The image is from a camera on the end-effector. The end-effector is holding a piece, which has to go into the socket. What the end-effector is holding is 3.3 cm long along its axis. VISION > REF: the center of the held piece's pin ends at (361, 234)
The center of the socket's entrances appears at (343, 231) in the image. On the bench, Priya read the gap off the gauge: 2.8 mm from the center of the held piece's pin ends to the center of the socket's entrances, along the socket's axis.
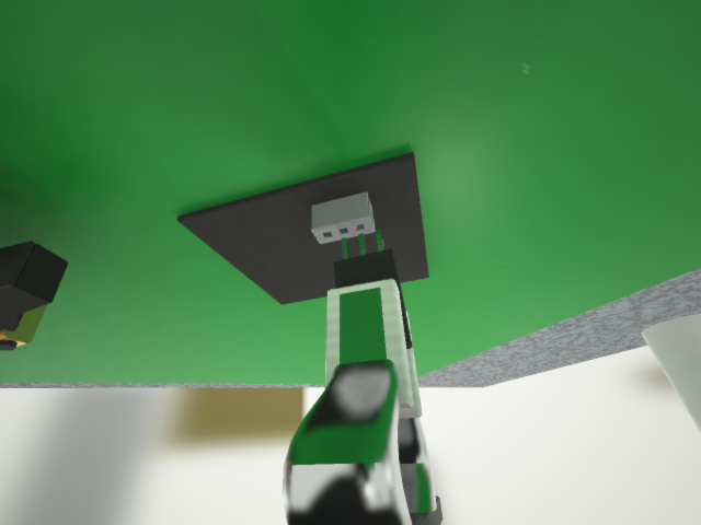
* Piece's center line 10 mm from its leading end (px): (365, 266)
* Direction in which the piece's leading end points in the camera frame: [-0.11, -0.90, 0.41]
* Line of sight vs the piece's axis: 60.5°
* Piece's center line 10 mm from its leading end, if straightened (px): (364, 264)
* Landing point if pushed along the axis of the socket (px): (360, 227)

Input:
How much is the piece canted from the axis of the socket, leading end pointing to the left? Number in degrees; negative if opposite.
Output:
2.2

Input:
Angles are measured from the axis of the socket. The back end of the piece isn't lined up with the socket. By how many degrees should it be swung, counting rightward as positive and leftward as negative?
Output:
-2.2°

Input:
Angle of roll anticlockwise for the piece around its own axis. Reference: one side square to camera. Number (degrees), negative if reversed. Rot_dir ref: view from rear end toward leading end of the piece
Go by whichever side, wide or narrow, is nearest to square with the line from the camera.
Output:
11.1

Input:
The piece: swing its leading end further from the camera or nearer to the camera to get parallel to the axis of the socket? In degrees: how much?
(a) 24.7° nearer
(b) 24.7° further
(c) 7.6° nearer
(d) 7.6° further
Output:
d

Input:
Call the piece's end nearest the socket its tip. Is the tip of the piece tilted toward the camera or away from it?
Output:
toward

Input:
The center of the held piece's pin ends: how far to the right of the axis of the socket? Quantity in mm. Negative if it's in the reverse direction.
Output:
5.0

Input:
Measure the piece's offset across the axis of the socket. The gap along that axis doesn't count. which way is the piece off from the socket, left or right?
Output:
right
